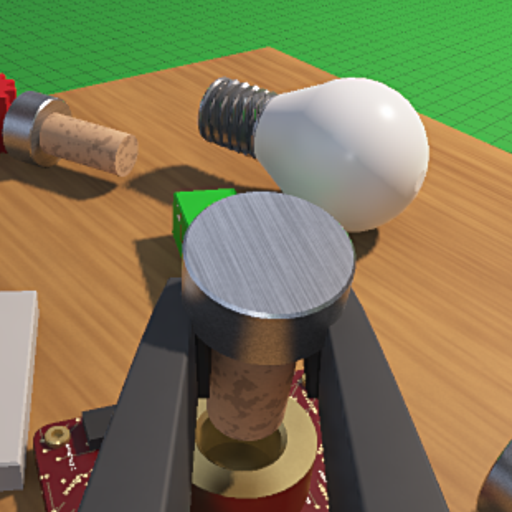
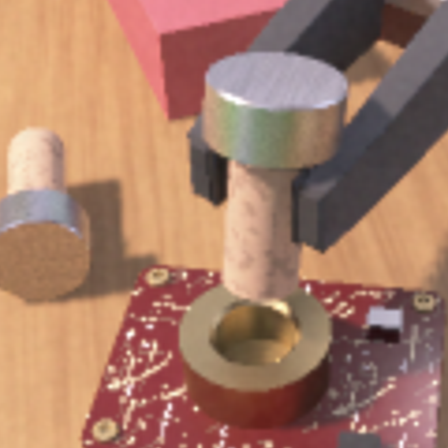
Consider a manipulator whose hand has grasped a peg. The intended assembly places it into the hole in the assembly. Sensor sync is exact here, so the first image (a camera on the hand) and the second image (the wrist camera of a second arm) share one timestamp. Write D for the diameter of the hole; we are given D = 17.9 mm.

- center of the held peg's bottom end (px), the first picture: (246, 405)
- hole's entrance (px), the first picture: (240, 434)
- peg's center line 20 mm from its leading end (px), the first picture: (255, 346)
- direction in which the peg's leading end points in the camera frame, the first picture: [-0.08, 0.67, 0.73]
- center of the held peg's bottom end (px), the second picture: (260, 279)
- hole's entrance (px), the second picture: (254, 331)
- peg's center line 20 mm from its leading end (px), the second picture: (267, 196)
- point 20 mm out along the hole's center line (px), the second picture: (249, 264)
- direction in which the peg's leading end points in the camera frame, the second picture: [-0.11, 0.85, 0.51]
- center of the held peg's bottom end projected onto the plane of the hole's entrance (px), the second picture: (263, 320)
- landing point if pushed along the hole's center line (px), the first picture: (241, 447)

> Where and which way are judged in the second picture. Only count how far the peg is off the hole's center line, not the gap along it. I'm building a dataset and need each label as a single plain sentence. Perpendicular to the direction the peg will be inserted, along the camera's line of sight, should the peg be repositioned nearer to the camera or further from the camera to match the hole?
It should be repositioned nearer to the camera.

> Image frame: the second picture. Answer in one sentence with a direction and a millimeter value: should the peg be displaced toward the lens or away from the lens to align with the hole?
It should be displaced 3.1 mm toward the lens.

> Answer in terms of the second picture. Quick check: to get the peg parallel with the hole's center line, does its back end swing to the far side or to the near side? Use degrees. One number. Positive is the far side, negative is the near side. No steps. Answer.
-10

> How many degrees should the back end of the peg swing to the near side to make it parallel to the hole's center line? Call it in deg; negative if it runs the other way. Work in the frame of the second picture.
10

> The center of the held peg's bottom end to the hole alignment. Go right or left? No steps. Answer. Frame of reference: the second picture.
left

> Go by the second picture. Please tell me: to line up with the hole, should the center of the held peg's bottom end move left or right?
left

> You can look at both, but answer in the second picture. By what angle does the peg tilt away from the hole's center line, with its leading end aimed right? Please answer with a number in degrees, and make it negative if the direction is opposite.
-7
